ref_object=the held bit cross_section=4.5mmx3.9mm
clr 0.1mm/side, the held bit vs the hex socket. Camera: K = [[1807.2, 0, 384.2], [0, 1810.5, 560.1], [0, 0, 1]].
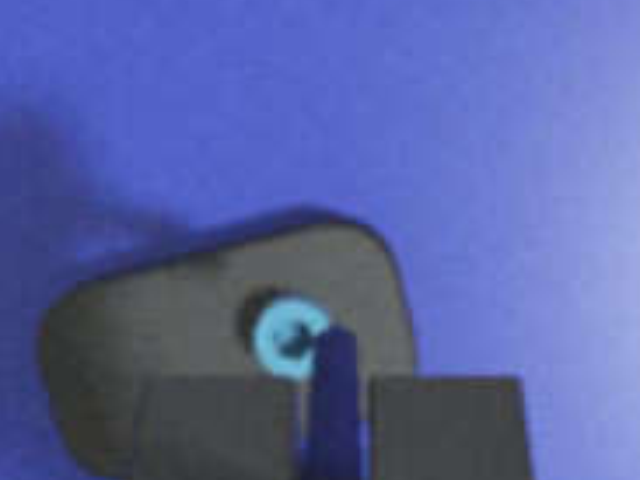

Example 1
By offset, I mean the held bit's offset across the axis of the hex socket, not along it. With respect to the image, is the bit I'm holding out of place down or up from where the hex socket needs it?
up
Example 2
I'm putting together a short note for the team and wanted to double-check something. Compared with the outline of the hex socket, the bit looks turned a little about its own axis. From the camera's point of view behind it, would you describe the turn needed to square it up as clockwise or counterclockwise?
Counterclockwise
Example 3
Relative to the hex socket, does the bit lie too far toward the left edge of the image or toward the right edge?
It lies too far toward the right edge.
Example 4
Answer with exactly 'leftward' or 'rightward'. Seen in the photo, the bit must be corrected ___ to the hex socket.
leftward
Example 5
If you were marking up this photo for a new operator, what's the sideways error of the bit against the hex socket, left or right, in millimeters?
Right, 5.2 mm
